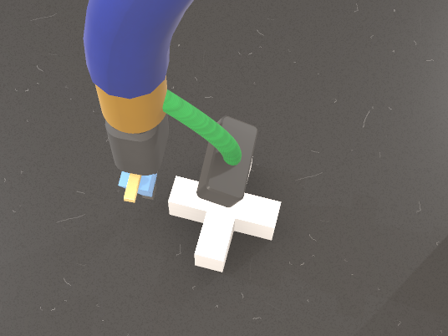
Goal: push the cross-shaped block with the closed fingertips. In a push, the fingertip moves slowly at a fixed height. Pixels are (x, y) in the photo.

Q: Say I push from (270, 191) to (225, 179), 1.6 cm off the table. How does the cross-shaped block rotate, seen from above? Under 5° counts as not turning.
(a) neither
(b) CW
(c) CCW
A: c
